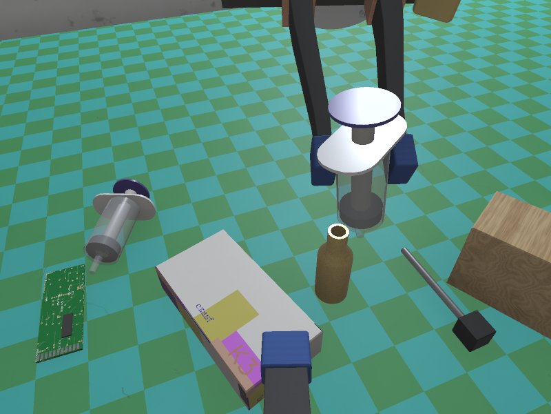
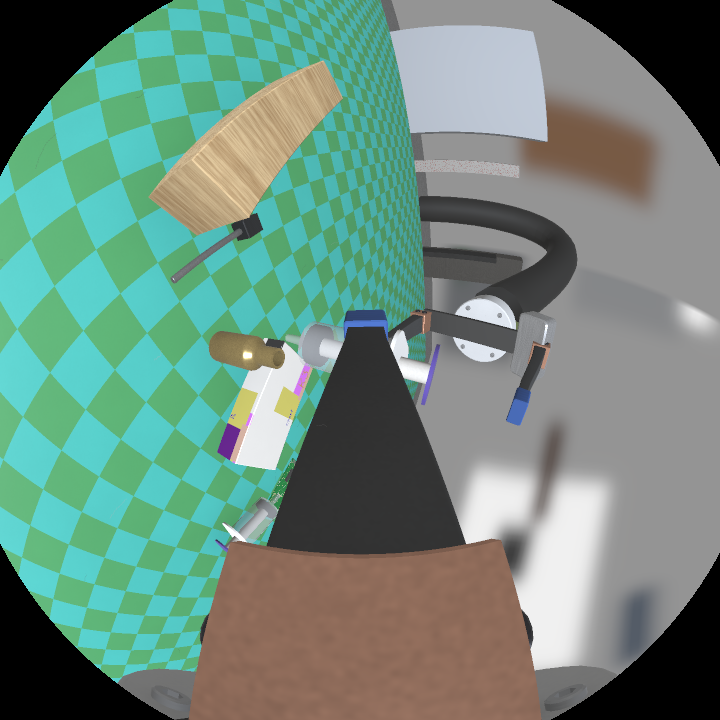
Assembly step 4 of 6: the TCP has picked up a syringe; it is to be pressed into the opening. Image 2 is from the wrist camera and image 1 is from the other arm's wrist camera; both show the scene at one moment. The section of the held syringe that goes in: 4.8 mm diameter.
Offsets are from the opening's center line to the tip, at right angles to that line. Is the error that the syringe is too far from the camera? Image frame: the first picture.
No
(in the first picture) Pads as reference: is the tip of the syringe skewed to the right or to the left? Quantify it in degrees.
Right, 6 degrees
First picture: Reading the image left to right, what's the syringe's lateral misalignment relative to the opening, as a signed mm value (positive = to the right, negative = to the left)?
+10.9 mm
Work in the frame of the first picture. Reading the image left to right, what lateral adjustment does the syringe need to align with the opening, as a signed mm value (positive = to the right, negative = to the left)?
-10.9 mm
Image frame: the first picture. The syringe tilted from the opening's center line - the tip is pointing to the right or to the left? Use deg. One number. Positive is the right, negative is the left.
6
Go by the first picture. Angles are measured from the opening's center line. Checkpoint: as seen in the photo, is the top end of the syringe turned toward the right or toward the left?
left
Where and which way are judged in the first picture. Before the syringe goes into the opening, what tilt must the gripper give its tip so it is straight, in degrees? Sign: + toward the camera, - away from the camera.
+3°
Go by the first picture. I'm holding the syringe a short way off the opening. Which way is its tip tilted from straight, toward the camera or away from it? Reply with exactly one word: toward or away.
away
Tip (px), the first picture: [359, 235]
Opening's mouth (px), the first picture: [338, 231]
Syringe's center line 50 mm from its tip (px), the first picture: [362, 155]
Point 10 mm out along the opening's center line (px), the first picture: [340, 217]
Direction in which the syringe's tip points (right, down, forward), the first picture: [0.13, 0.71, 0.69]
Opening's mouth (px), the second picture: [278, 358]
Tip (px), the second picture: [287, 337]
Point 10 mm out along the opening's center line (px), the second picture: [293, 361]
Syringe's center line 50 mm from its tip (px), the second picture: [380, 361]
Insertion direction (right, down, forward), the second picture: [-0.91, -0.16, 0.37]
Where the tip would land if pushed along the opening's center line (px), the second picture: [282, 336]
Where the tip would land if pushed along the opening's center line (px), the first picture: [359, 239]
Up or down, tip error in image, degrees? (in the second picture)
Up 5°
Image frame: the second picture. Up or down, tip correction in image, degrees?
Down 5°
